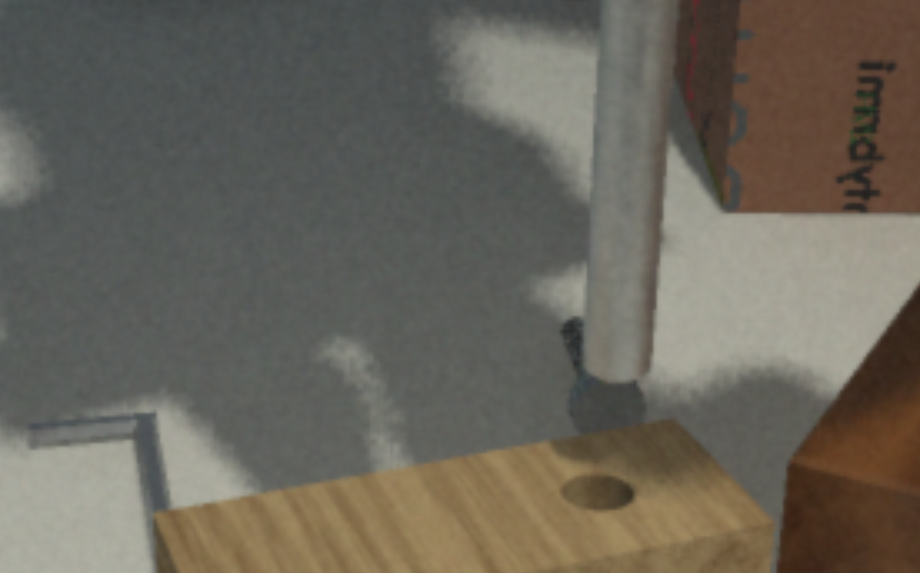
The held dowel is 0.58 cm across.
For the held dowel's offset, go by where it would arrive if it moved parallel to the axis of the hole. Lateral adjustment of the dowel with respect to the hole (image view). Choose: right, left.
Left

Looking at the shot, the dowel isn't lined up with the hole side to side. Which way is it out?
Right

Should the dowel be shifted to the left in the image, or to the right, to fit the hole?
It should be shifted to the left.

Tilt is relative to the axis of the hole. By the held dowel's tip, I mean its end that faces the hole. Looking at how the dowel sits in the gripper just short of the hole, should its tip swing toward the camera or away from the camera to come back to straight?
Its tip should swing 6° toward the camera.

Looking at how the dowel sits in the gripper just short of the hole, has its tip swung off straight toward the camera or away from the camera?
Its tip has swung 6° away from the camera.

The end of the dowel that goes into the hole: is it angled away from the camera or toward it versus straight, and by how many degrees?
Away from the camera, 6°

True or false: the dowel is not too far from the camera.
False
